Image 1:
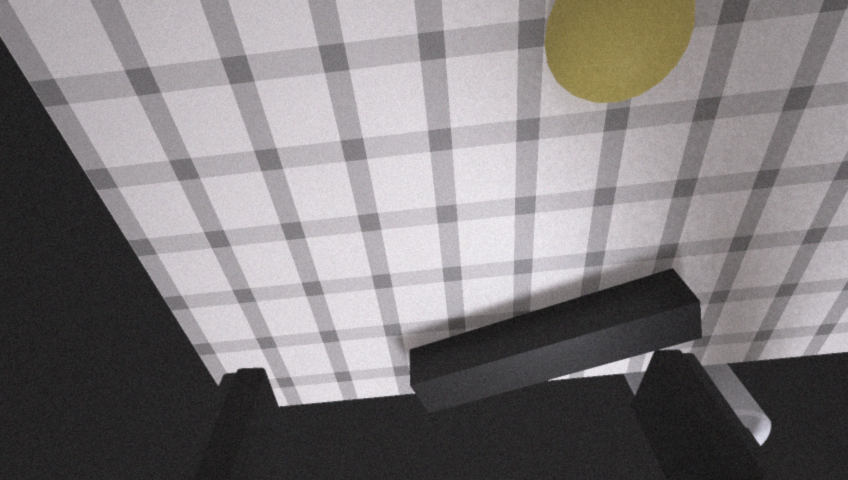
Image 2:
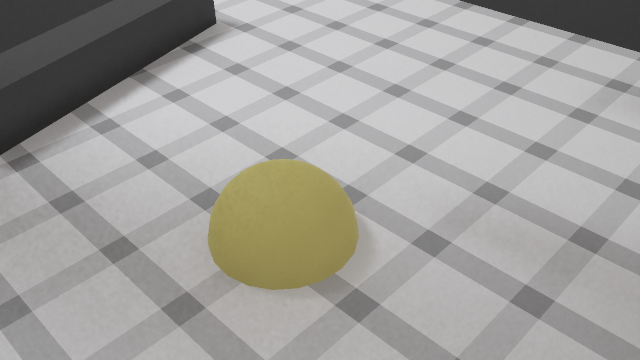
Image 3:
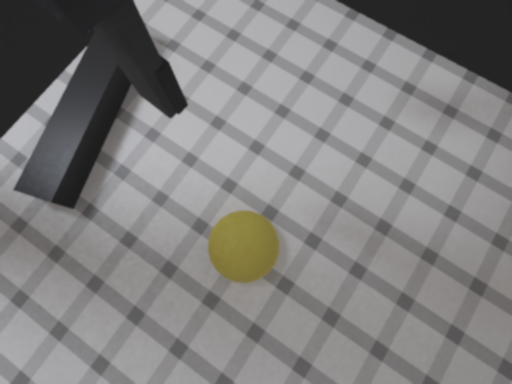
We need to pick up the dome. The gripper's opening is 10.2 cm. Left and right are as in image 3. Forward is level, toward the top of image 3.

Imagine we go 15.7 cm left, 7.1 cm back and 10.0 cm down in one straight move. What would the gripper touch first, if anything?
Nothing
